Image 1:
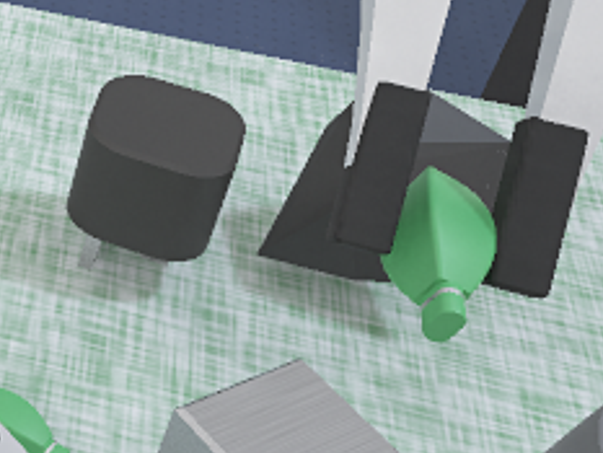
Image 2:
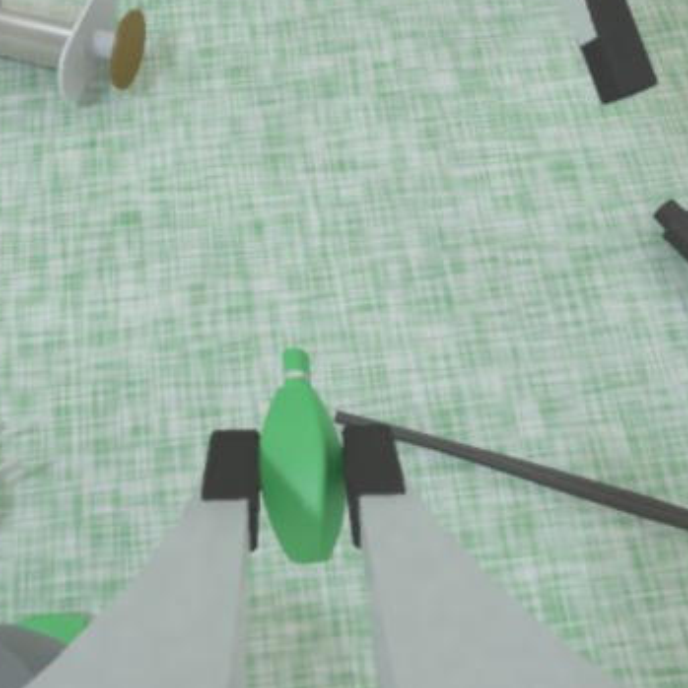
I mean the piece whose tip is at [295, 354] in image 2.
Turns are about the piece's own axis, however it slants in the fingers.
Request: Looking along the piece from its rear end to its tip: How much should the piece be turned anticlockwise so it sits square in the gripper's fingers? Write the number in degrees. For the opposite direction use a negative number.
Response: -18

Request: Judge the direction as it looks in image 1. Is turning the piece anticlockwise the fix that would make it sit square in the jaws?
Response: yes

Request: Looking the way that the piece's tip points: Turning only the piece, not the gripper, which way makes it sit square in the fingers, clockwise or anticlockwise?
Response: clockwise

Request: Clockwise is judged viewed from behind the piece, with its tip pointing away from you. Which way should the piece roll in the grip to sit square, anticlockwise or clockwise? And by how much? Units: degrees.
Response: clockwise, 18 deg
